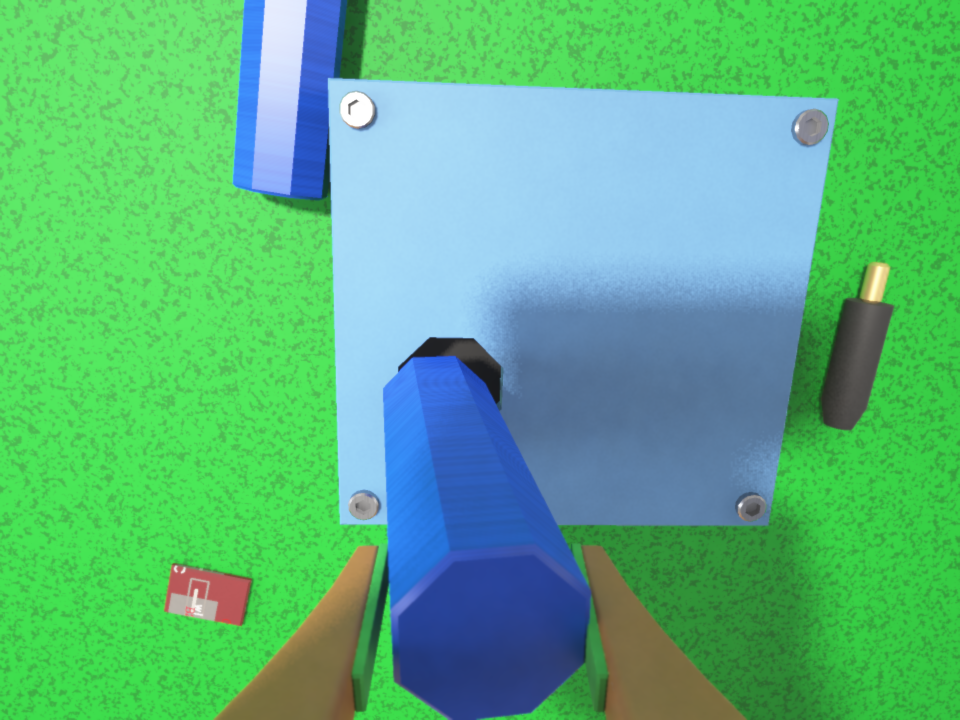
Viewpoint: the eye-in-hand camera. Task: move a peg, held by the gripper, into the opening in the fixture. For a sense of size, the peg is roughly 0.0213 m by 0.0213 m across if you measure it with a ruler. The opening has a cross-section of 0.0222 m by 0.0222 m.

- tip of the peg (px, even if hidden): [434, 404]
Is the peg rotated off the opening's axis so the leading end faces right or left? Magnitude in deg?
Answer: left, 6°
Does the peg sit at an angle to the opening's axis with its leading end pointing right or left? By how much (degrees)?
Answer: left, 6°
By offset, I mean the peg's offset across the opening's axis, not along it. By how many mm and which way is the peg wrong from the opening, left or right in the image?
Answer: 3.3 mm left
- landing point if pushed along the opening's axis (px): [434, 400]
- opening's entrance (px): [450, 388]
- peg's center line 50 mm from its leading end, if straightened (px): [429, 525]
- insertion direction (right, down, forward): [-0.05, -0.27, 0.96]
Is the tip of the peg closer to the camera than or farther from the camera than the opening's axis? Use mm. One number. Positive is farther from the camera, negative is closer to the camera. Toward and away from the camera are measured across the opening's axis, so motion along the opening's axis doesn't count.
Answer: +2.8
